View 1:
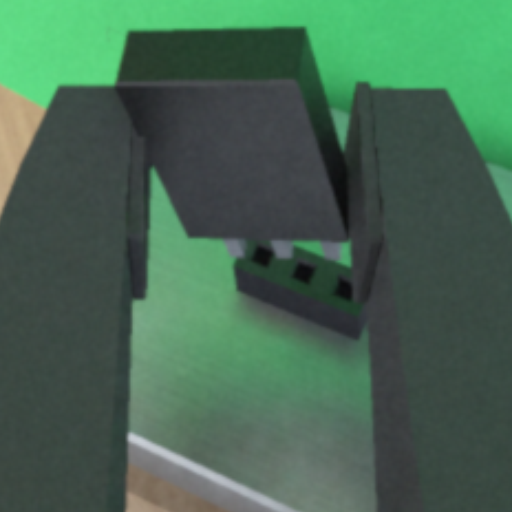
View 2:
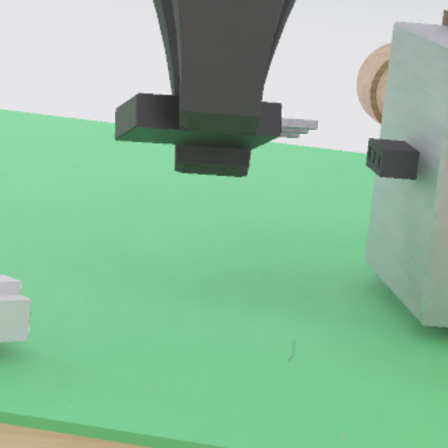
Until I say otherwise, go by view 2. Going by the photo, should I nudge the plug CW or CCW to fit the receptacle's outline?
Nudge it 17° CW.
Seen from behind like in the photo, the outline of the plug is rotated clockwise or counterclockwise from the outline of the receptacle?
counterclockwise
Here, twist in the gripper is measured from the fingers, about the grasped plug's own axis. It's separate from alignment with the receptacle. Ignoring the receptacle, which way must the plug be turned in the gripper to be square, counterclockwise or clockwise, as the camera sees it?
It must be turned counterclockwise in the gripper.
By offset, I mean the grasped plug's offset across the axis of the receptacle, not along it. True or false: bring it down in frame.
True
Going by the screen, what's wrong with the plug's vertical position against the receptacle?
It's high
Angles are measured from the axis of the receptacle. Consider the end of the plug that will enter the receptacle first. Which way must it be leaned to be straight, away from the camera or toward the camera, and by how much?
Toward the camera, 10°
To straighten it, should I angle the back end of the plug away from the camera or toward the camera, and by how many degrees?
Away from the camera, 10 degrees
